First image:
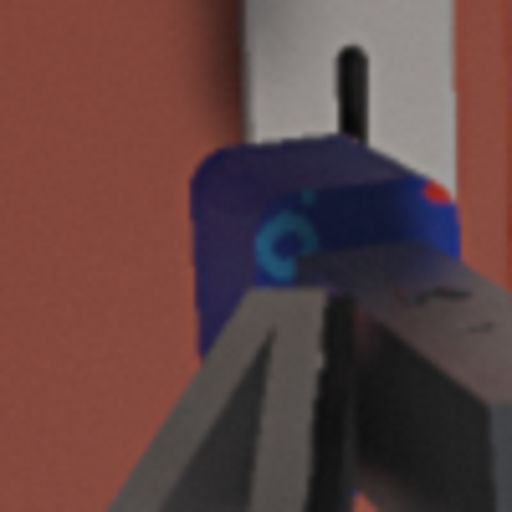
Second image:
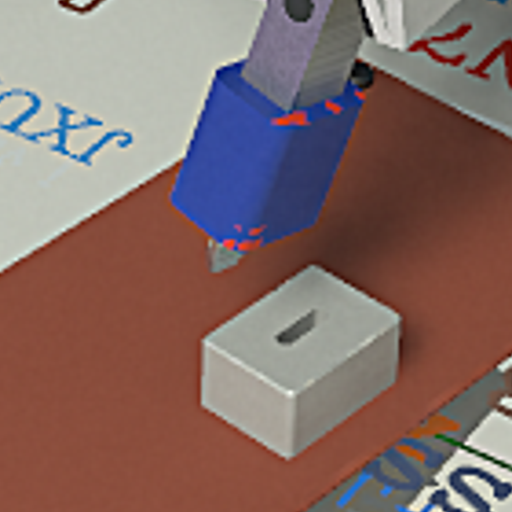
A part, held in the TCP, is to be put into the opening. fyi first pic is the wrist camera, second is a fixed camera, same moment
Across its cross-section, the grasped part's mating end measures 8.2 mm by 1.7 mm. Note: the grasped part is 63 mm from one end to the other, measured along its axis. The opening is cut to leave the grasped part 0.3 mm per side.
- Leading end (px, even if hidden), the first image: (256, 251)
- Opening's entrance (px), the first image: (352, 103)
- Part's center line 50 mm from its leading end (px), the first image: (489, 436)
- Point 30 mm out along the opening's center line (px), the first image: (406, 287)
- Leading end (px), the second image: (221, 266)
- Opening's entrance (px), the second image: (302, 326)
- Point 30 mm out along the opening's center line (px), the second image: (312, 126)
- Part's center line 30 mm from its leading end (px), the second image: (298, 65)
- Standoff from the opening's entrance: 9 mm
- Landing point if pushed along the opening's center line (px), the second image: (219, 322)
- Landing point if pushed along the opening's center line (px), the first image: (248, 200)
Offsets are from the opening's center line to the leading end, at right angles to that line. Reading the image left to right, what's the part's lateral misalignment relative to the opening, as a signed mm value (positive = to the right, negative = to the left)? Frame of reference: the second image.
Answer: -10 mm
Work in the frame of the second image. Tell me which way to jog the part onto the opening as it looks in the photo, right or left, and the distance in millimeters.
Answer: Right, 10 millimeters
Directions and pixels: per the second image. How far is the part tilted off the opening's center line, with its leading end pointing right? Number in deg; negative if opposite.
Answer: -16.0
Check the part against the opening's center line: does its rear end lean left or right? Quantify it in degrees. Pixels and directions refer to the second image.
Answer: Right, 16.0°
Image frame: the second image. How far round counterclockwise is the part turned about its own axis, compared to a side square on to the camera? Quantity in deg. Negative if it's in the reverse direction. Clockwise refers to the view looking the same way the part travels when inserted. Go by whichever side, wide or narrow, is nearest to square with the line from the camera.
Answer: -29.5
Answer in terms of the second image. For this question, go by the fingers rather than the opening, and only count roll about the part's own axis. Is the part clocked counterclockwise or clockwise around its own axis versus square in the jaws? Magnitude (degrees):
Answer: Counterclockwise, 4.5°
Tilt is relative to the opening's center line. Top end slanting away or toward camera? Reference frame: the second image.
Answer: away
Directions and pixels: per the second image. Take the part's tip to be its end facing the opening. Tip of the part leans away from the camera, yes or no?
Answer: No
